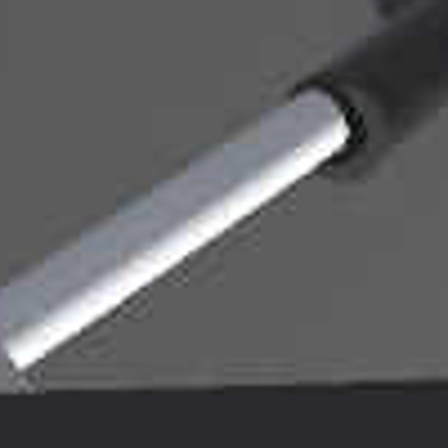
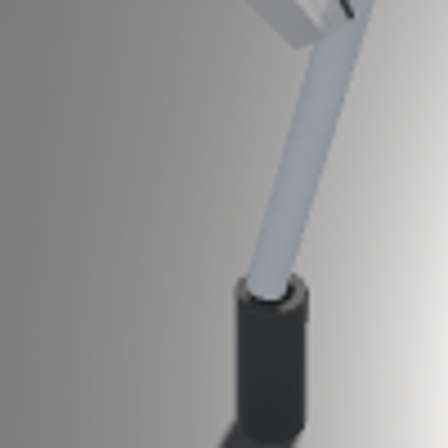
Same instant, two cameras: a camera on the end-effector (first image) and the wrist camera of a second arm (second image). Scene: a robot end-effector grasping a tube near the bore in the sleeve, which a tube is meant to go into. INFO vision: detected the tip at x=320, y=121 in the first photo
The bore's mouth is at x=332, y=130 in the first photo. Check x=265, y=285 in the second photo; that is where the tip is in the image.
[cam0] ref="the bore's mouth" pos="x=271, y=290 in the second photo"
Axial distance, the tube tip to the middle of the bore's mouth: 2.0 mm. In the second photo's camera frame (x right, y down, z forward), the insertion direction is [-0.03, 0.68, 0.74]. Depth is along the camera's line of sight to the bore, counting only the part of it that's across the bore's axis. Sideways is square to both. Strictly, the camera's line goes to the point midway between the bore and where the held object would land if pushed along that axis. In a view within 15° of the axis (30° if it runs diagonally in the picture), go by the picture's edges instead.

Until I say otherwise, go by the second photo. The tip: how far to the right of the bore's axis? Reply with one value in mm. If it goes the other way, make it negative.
-1
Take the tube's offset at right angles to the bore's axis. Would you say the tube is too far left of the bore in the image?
Yes
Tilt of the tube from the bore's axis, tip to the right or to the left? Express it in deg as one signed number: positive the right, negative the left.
-13
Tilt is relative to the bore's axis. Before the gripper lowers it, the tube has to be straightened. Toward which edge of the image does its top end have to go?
Left
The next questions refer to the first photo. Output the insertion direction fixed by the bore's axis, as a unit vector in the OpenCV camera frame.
[0.64, -0.38, 0.67]
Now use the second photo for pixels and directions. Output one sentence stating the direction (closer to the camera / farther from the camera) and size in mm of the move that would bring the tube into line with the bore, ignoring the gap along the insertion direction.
Move it 1 mm farther from the camera.
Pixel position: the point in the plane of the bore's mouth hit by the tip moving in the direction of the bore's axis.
x=266, y=296
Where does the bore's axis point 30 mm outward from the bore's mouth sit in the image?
x=271, y=122
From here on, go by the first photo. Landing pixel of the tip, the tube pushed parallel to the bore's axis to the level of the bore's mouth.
x=329, y=113
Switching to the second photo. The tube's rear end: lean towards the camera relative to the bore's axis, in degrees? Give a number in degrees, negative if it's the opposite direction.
2
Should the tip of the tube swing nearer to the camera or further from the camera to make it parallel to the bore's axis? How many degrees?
2° nearer
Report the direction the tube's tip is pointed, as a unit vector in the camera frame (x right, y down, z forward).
[-0.25, 0.64, 0.73]
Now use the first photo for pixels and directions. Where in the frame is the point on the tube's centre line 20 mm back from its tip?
x=178, y=216
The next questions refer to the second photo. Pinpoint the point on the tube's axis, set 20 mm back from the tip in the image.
x=297, y=180
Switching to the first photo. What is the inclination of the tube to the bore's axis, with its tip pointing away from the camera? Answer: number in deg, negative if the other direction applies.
-13
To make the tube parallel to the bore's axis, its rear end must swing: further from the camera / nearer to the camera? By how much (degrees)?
13° nearer
